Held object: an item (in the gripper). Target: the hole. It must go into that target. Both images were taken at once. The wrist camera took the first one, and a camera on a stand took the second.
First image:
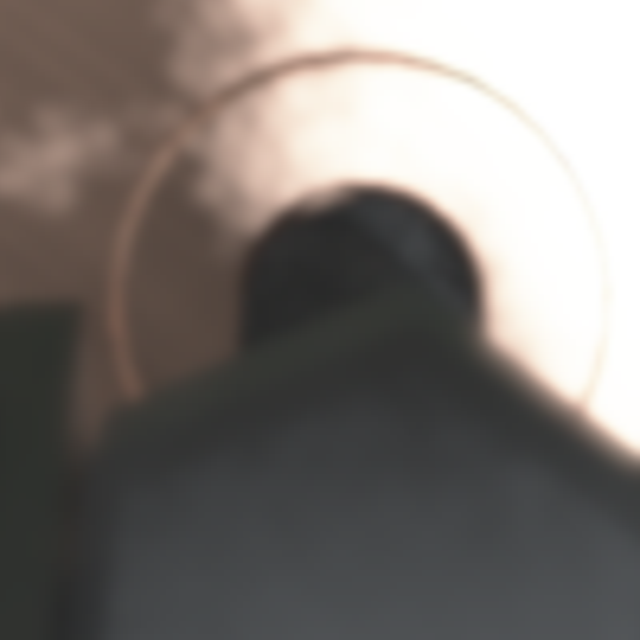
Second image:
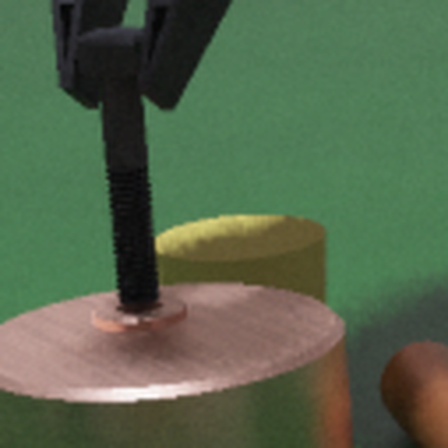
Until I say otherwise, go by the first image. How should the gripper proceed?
It's lined up and straight, so guide it straight in.
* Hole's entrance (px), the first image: (362, 304)
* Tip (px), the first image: (363, 312)
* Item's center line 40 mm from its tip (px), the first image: (371, 575)
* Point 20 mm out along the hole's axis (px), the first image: (369, 407)
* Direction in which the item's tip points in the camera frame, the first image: [-0.02, -0.12, 0.99]
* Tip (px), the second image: (139, 299)
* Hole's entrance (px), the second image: (139, 306)
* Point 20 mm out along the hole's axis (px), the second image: (129, 201)
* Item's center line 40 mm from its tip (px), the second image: (120, 86)
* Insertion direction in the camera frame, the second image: [0.04, 0.96, 0.26]
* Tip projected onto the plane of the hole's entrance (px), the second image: (139, 306)
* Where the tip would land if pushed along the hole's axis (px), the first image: (362, 306)
